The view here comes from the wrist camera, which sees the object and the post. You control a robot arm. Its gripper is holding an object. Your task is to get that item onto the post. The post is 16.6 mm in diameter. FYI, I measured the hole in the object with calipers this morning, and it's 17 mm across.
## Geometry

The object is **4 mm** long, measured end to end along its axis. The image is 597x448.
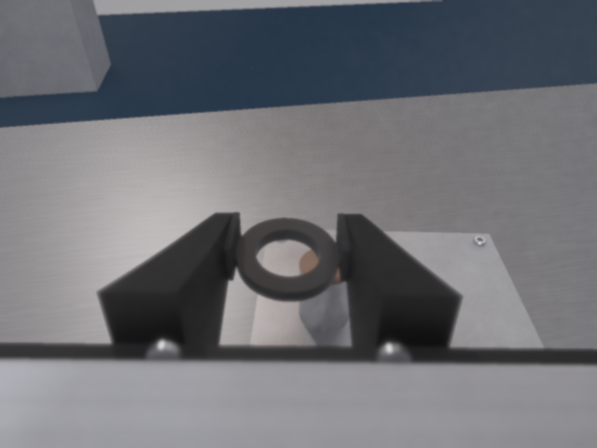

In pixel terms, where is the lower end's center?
(287, 262)
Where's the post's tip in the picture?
(326, 265)
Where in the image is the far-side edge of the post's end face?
(326, 246)
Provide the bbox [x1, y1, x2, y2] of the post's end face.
[299, 246, 354, 285]
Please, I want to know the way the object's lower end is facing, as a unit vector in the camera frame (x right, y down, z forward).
[-0.08, 0.74, 0.66]
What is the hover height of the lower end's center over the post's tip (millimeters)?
9.0 mm
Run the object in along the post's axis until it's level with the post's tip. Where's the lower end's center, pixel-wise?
(287, 285)
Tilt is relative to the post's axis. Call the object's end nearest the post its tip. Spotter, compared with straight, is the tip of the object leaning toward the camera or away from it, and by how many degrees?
Away from the camera, 3°
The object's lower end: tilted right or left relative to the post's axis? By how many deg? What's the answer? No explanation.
left, 5°
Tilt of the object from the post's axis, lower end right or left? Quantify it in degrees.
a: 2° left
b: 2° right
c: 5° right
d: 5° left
d
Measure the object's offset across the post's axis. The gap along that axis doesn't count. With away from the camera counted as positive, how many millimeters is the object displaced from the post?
-8.6 mm
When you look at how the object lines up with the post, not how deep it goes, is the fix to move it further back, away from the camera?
Yes
